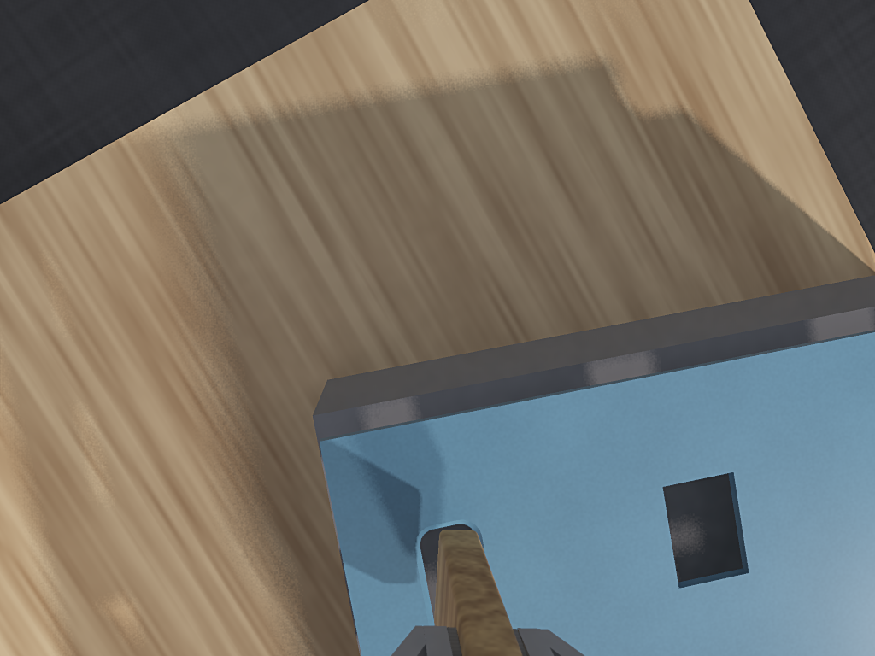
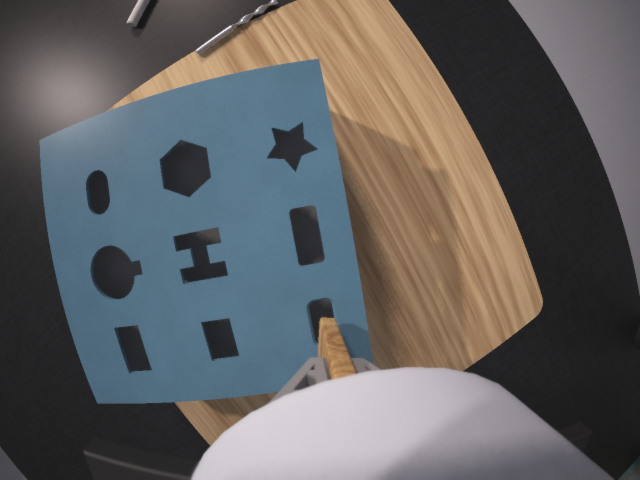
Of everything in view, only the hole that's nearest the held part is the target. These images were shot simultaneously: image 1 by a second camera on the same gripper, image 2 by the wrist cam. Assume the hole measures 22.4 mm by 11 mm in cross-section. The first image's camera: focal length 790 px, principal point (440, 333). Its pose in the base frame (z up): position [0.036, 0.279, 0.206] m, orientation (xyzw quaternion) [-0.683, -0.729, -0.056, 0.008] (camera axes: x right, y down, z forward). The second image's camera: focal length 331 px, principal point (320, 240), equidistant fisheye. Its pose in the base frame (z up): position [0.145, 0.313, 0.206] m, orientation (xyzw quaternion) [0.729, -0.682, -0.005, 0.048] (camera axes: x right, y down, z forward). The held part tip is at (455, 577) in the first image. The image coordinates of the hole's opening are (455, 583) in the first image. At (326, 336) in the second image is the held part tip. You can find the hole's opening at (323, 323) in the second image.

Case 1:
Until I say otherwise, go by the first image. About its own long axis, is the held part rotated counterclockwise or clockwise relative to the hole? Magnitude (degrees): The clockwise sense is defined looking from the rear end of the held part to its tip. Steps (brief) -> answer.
Across its tip, its midline runs from (439, 577) to (471, 578)
Matched to the hole, that would run from (439, 581) to (471, 574)
So it's rolled about 14° clockwise
Final answer: clockwise, 14°

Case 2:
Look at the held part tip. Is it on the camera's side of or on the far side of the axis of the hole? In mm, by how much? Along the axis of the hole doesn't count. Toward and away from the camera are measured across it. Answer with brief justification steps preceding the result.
The first image: tip at (455, 577), hole at (455, 583)
The second image: tip at (326, 336), hole at (323, 323)
Let g be the gap along the axis, d the offset away from the first image's camera, and s the offset to the right in the first image
s ≈ 0.3 mm
In the first image it looks -1.0 mm out along the axis: 0.38 g + 0.92 d = -1.0
In the second image it looks 6.2 mm out along the axis: 0.33 g - 0.94 d + 0.07 s = 6.2
Solving: g = 7.2 mm, d = -4.1 mm
Final answer: camera's side, 4.1 mm
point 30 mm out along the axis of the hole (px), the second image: (329, 348)
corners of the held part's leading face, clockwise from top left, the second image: (321, 318), (334, 318), (331, 353), (318, 353)
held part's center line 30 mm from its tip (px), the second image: (334, 364)
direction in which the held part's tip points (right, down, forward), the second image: [-0.07, -0.07, 0.99]
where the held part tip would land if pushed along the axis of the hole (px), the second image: (325, 331)
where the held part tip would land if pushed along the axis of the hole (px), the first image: (451, 563)
